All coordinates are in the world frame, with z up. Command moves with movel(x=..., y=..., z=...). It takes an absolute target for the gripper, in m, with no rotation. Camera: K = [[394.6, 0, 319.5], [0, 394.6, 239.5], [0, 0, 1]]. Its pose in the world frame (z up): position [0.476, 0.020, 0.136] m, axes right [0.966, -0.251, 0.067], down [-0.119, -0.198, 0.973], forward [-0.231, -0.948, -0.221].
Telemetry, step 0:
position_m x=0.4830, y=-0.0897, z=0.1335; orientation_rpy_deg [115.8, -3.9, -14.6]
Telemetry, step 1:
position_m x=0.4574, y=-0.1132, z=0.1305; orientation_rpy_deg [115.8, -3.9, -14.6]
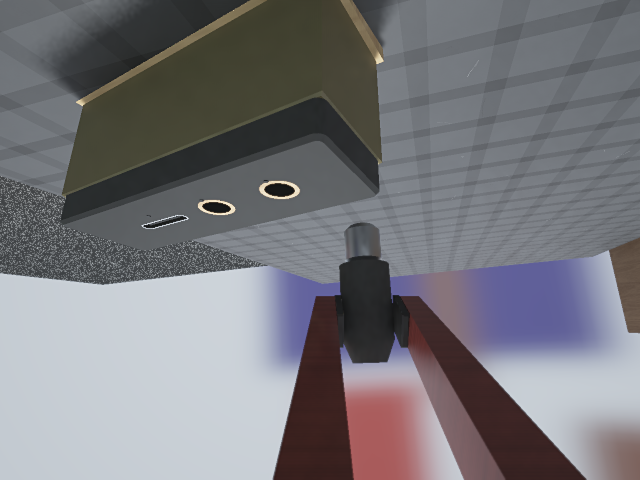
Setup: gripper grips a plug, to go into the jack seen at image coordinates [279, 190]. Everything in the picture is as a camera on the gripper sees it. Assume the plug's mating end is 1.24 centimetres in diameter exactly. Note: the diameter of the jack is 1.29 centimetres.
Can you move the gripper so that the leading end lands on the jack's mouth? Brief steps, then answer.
Now at x=0.4574, y=-0.1132, z=0.1305
Move by x=-0.0343, y=-0.0133, z=-0.0234
x: 0.4574 - 0.0343 = 0.4231
y: -0.1132 - 0.0133 = -0.1265
z: 0.1305 - 0.0234 = 0.1071
So: movel(x=0.4231, y=-0.1265, z=0.1071)

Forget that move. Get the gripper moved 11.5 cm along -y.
movel(x=0.4574, y=-0.2282, z=0.1305)

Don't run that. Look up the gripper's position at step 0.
x=0.4830, y=-0.0897, z=0.1335
